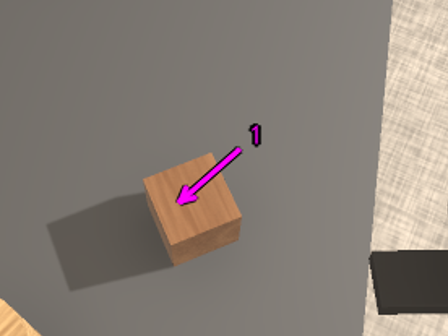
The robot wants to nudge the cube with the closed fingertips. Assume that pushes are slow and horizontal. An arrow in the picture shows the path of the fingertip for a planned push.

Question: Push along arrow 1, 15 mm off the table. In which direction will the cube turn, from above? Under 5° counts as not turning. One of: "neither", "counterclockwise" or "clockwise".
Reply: counterclockwise
